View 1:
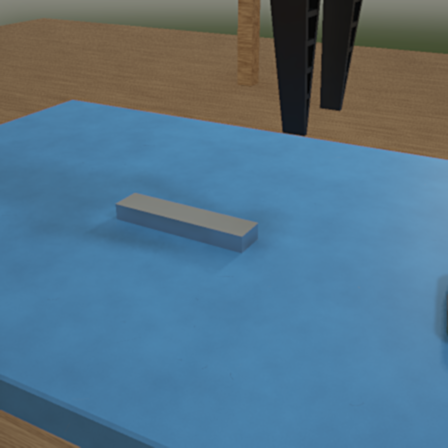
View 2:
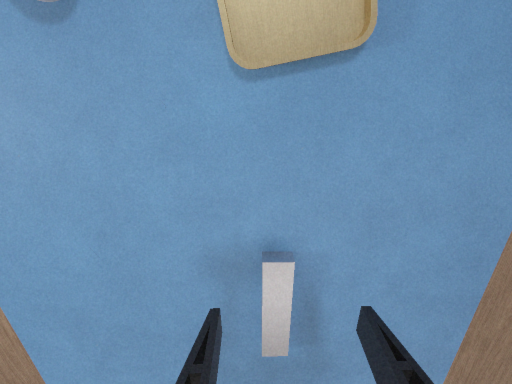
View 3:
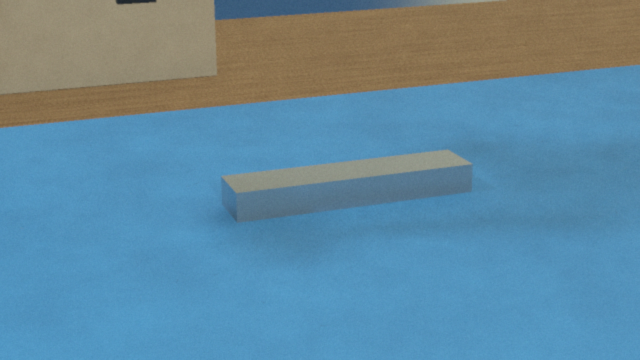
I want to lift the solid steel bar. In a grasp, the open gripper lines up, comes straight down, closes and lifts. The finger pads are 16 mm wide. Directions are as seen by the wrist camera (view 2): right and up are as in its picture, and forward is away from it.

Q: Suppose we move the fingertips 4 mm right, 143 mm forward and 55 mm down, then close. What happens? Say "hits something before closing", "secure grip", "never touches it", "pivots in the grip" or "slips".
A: secure grip

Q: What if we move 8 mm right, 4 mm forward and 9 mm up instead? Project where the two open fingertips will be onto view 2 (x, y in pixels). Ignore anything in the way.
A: [238, 297] and [370, 295]

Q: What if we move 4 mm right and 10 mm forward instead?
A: [231, 310] and [357, 308]

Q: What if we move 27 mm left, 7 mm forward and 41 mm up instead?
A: [167, 229] and [297, 227]

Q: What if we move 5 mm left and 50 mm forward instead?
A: [223, 283] and [320, 281]

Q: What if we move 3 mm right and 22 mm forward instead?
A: [232, 300] and [348, 298]

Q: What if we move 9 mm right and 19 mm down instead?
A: [239, 362] and [377, 360]

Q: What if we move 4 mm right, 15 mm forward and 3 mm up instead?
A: [232, 300] and [354, 298]
